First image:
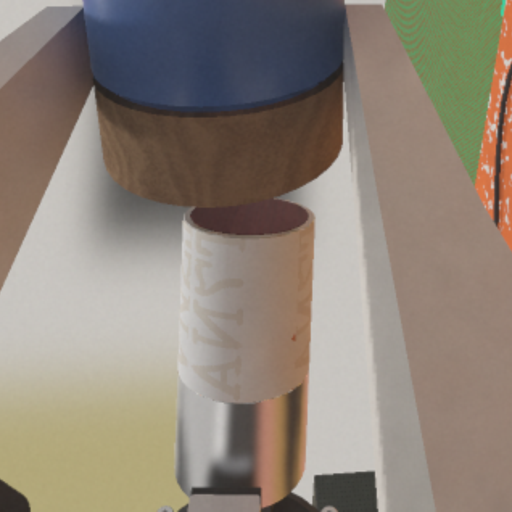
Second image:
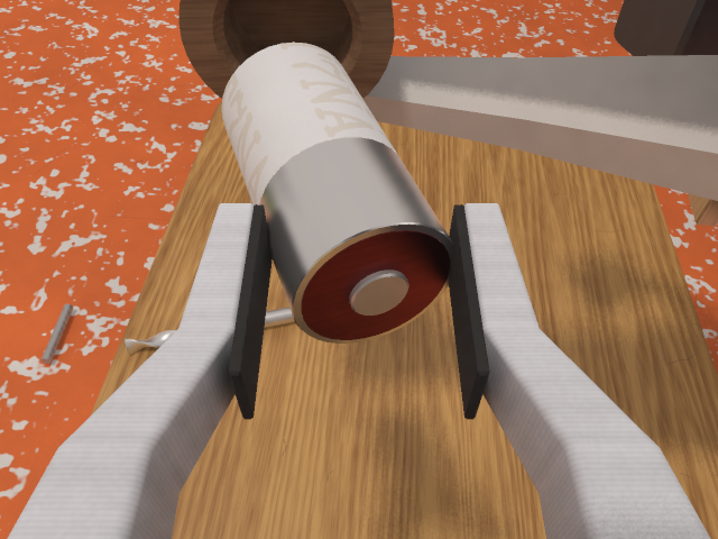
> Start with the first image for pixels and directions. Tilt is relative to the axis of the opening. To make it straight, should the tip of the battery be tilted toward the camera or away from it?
The tip should be tilted 18° toward the camera.
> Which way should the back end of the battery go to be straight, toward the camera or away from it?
Away from the camera, by 18°.
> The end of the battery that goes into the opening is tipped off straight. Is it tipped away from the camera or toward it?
away
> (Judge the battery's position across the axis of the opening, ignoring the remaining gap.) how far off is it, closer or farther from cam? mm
closer, 1 mm
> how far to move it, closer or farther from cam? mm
farther, 1 mm
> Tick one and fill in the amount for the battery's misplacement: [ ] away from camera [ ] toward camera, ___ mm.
Toward camera, 1 mm
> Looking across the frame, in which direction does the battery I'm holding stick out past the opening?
To the right.
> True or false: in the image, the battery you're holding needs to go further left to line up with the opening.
True
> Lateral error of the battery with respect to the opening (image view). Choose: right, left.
Right
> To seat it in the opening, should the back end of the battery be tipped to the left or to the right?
right
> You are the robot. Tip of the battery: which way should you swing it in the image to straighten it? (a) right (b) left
b
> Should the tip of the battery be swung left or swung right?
It should be swung left.
